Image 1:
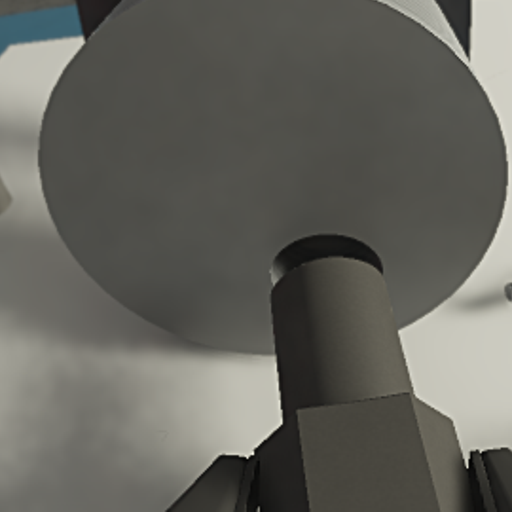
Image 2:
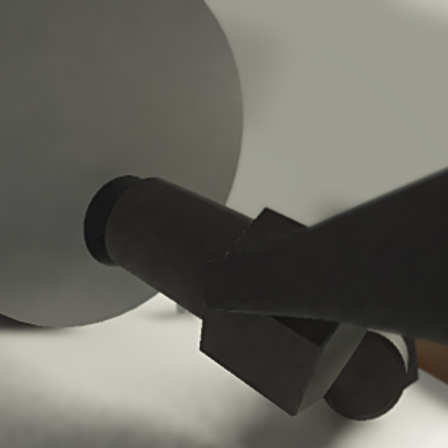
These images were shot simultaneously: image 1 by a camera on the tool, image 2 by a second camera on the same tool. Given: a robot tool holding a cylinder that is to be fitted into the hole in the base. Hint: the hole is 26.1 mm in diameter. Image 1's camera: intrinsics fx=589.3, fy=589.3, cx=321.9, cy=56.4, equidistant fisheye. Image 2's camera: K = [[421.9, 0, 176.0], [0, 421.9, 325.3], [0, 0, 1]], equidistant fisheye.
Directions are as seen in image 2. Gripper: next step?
Tilt the cylinder's tail end 6 degrees up in the image and 7 degrees towards the camera, pivoting on its tip. Shift the cylinder 2 mm down in the image. Then push it straight in.
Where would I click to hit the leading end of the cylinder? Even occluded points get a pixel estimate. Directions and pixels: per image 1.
(327, 287)
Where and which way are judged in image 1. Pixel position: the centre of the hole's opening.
(326, 275)
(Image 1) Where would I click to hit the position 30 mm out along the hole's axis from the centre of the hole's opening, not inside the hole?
(329, 380)
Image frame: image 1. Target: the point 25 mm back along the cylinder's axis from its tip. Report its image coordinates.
(344, 384)
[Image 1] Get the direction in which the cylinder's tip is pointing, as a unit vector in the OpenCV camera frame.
[-0.13, -0.50, 0.85]
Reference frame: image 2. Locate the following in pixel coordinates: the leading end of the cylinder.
(139, 220)
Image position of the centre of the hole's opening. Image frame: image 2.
(124, 222)
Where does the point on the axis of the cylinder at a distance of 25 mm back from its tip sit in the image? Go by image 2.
(210, 259)
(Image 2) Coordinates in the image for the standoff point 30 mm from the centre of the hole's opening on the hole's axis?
(203, 253)
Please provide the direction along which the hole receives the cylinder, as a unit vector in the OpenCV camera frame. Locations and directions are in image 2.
[-0.68, -0.40, 0.62]
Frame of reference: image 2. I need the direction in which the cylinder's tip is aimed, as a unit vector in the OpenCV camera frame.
[-0.71, -0.50, 0.50]
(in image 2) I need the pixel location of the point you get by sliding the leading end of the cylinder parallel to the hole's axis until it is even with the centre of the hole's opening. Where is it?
(126, 216)
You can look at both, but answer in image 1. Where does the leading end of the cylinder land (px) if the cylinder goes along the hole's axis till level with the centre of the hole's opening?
(326, 269)
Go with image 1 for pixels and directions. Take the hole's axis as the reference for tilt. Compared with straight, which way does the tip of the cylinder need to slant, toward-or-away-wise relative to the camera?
Away from the camera
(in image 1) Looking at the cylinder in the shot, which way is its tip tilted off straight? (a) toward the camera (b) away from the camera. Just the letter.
a
